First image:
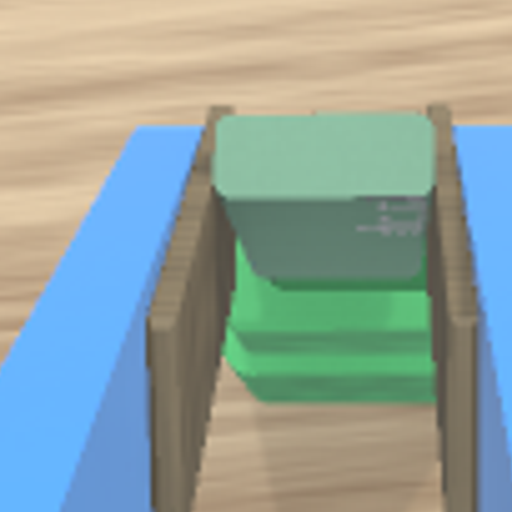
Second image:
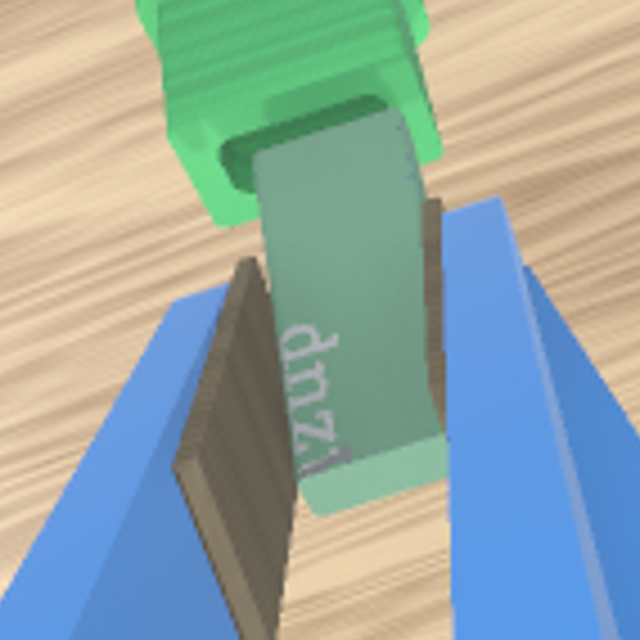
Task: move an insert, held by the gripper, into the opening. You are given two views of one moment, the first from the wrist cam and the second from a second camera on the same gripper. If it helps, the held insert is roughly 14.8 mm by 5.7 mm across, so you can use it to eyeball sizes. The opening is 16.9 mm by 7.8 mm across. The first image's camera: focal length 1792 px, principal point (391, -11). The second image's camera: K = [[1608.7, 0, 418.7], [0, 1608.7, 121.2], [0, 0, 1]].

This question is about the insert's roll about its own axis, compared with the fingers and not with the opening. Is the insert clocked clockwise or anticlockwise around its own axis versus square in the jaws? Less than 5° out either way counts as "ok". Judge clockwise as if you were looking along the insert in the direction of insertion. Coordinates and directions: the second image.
ok
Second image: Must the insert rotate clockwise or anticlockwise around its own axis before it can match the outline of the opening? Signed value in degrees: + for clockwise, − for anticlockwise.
0
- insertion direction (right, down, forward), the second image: [-0.17, -0.67, 0.73]
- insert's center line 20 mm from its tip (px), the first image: (330, 201)
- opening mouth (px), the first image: (361, 246)
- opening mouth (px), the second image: (308, 144)
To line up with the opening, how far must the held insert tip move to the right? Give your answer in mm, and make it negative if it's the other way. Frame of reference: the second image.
-2.2
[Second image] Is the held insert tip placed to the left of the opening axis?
no
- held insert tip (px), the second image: (333, 150)
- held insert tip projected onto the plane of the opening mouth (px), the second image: (330, 136)
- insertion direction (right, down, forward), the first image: [-0.01, 0.30, 0.95]
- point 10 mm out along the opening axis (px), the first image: (361, 226)
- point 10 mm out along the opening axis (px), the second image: (322, 219)
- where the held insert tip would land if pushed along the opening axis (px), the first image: (336, 248)
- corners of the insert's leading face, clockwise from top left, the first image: (251, 213), (420, 212), (421, 277), (250, 278)
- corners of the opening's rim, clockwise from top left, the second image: (210, 144), (381, 88), (404, 144), (239, 198)
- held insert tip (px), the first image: (336, 245)
